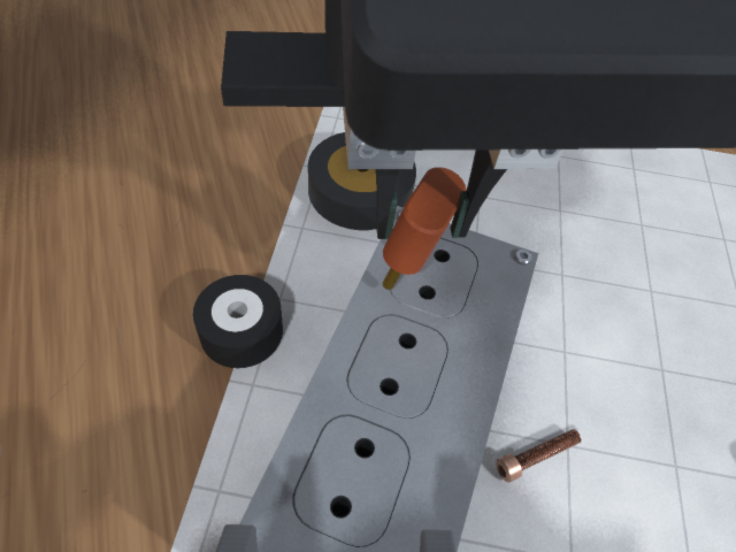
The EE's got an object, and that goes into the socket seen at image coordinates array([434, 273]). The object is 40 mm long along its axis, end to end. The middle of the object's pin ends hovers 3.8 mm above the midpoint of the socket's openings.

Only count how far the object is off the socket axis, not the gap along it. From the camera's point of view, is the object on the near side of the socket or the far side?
The near side.
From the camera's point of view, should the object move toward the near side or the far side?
Toward the far side.
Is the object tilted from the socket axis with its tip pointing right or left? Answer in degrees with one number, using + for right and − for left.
-11.8
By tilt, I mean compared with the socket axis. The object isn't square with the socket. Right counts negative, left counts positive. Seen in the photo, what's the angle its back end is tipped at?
-11.8°
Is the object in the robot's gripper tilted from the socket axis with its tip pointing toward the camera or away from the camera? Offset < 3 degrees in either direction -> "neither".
toward
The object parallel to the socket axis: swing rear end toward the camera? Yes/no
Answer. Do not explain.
yes
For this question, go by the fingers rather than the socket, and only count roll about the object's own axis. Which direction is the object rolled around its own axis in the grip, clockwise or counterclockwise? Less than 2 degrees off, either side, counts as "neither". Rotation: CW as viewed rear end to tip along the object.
clockwise
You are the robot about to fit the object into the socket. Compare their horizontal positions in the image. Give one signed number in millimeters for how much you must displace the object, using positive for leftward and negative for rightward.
-14 mm
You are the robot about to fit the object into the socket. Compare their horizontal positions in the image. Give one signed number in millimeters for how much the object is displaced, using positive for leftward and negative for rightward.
+14 mm
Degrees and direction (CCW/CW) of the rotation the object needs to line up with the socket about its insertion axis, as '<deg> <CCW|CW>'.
4.4 CCW
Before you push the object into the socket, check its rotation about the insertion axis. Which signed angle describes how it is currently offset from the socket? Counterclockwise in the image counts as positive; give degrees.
-4.4°
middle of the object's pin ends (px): (397, 269)
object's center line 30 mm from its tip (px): (426, 216)
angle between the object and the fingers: 12.4 degrees
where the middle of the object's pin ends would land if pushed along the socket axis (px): (396, 274)
